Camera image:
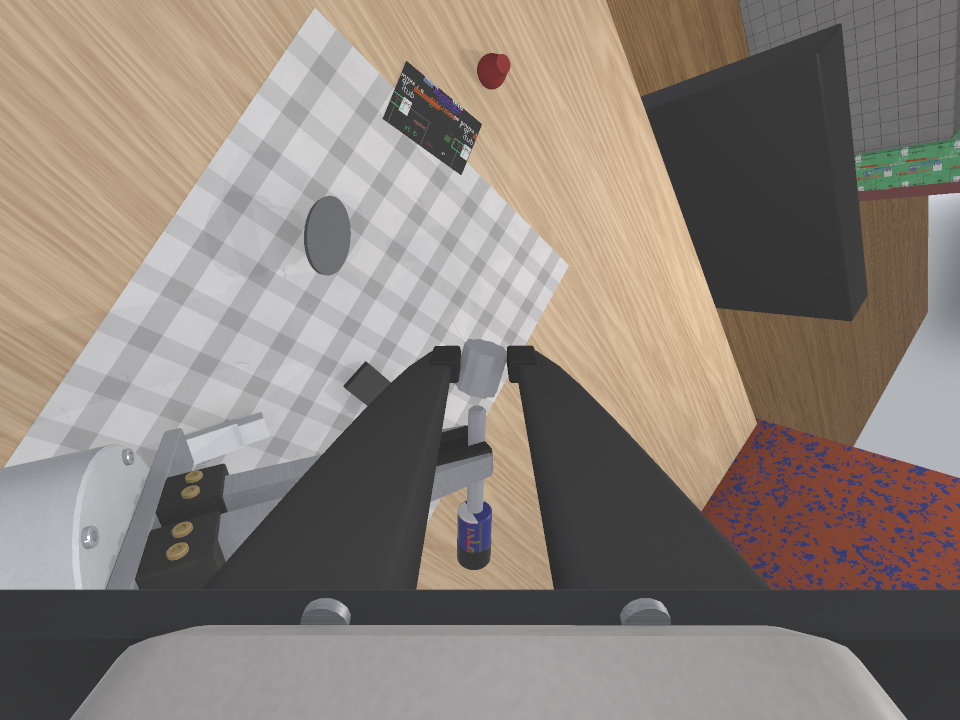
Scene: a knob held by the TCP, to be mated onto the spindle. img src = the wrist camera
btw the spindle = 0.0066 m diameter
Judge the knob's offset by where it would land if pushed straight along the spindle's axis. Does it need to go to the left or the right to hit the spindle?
right

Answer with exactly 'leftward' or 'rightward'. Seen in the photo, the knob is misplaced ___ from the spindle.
leftward

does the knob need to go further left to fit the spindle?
no

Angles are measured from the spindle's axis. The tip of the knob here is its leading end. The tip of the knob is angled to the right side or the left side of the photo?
It is angled to the left side.

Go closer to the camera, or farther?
Farther.
